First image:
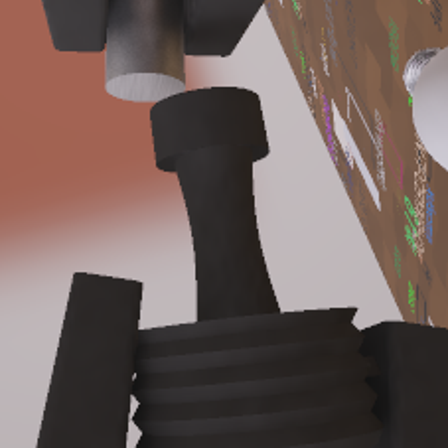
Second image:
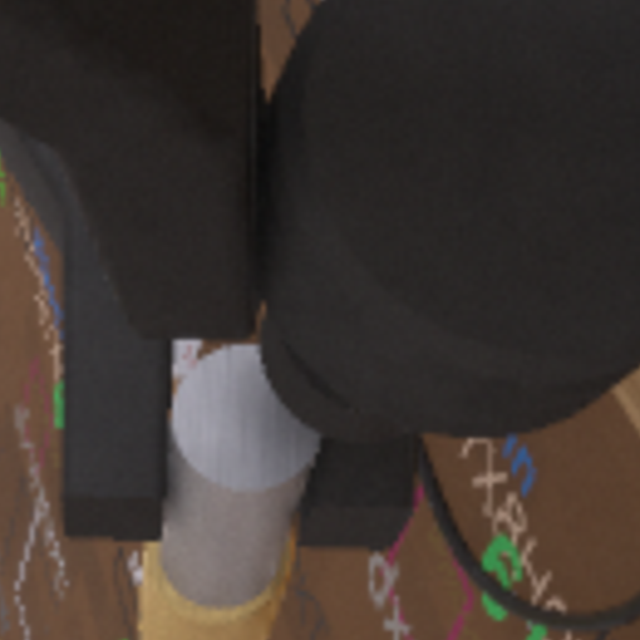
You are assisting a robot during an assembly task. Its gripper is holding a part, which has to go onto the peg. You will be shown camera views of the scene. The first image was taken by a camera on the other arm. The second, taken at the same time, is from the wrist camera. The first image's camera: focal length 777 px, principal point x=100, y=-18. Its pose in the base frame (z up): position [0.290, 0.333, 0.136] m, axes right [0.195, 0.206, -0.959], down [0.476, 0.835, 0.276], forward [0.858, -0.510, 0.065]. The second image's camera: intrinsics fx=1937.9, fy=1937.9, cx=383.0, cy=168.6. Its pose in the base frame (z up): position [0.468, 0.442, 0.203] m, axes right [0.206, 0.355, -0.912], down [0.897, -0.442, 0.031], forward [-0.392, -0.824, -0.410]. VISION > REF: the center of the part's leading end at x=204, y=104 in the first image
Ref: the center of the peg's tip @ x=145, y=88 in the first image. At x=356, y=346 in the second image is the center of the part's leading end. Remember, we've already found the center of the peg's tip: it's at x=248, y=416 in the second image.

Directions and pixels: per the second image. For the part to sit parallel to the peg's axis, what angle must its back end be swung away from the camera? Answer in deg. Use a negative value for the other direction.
1
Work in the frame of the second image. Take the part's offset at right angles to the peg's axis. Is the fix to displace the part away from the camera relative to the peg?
No
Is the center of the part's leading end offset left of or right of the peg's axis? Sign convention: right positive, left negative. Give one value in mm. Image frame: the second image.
7.8
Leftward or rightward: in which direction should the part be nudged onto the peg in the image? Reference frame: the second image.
Leftward
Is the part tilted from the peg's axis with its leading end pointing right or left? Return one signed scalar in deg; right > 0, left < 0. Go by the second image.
-7
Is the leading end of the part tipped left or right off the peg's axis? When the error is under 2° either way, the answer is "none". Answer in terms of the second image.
left
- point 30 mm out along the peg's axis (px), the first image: x=144, y=270
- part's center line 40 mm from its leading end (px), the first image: x=247, y=375
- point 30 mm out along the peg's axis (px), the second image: x=273, y=297
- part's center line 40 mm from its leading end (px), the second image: x=487, y=184
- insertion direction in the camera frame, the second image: [-0.13, 0.42, 0.90]
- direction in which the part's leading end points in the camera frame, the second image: [-0.25, 0.38, 0.89]
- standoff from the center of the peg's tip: 4.7 mm
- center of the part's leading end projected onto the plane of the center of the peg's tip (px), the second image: x=350, y=363
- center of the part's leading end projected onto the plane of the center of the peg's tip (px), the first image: x=203, y=78
